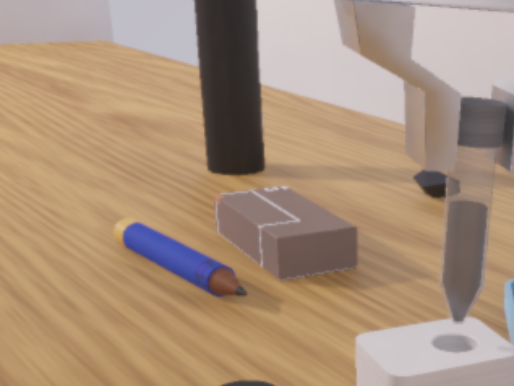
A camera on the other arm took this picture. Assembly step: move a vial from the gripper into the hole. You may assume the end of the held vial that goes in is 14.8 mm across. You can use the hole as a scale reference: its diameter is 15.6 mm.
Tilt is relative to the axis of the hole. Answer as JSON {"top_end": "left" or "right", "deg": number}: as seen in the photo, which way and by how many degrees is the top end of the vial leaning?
{"top_end": "right", "deg": 3}

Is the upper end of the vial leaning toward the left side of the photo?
No

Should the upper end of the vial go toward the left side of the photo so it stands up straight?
Yes
